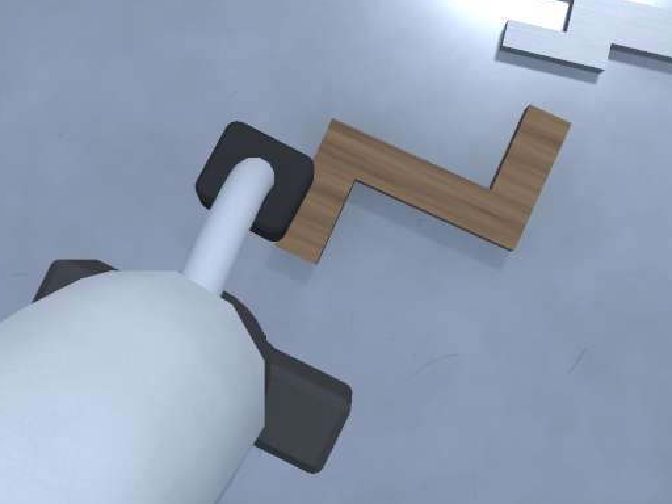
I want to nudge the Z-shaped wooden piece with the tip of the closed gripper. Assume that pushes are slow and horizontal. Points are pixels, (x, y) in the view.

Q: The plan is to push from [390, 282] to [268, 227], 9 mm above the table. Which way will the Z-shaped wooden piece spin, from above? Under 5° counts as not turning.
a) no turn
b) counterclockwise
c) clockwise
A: c
